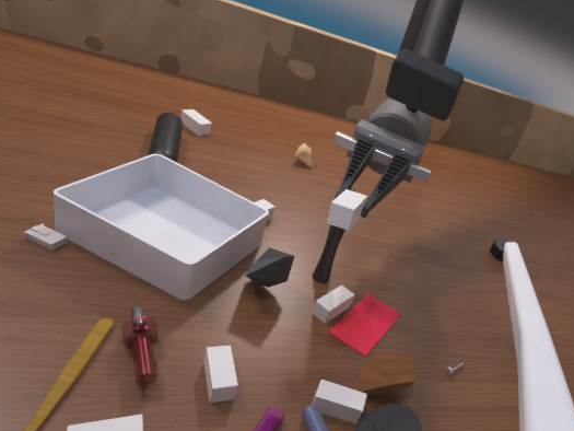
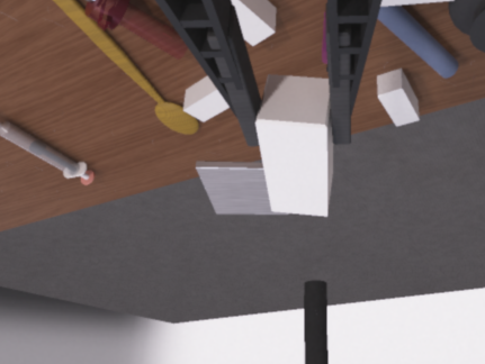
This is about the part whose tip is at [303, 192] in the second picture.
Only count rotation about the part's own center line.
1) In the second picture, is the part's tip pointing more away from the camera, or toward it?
Away
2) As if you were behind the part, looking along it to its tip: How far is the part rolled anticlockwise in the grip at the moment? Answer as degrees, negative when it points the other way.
-6
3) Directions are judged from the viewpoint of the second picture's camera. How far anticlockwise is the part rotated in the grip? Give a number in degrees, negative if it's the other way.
-6
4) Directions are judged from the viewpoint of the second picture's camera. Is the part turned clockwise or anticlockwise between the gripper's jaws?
Clockwise
